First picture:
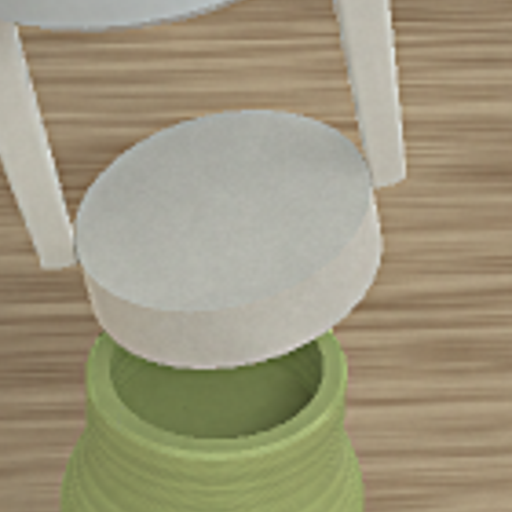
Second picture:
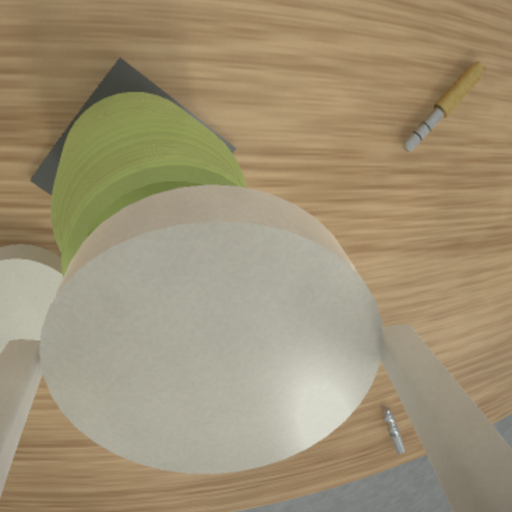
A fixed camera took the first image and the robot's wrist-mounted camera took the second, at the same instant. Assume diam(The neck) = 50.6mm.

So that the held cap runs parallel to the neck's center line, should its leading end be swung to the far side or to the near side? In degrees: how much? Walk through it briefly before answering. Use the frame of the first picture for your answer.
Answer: If it were straight, the held cap would be seen about 51° from end-on
It's seen about 49° from end-on
Its rear end leans 51 - 49 = 2° to the near side, so its leading end points to the far side
=> Near side, 2°
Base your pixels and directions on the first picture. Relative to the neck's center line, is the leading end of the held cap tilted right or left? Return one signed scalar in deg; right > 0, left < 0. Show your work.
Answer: Leading end at x=236, y=263
10 mm back along its center line: x=227, y=224
If it were straight, that would be at x=238, y=222
The difference has a component of 10.8 px left
At about 5.34 px/mm, that's 10.8 / 5.34 = 2.0 mm
Its rear end leans asin(2.0 / 10) = 12° that way, so its leading end points right
=> 12
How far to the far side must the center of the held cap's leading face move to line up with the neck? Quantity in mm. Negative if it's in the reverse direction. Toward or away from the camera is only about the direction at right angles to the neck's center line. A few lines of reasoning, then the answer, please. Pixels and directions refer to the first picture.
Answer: The first picture: leading end at x=236, y=263, neck at x=217, y=365
The second picture: leading end at x=210, y=325, neck at x=170, y=265
Let g be the gap along the axis, d the offset away from the first picture's camera, and s the offset to the right in the first picture
s ≈ 3.0 mm
In the first picture it looks 19.1 mm out along the axis: 0.75 g + 0.66 d = 19.1
In the second picture it looks 13.2 mm out along the axis: 0.5 g - 0.79 d + 0.36 s = 13.2
Solving: g = 25.0 mm, d = 0.5 mm
=> -0.5
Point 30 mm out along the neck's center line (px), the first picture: x=221, y=244
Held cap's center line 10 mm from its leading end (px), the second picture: x=212, y=360
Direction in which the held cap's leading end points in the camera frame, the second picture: [-0.02, -0.27, 0.96]
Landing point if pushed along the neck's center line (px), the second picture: x=183, y=264
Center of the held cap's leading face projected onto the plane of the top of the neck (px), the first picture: x=232, y=364
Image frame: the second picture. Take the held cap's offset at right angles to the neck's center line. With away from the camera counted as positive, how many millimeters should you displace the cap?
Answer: -0.9 mm
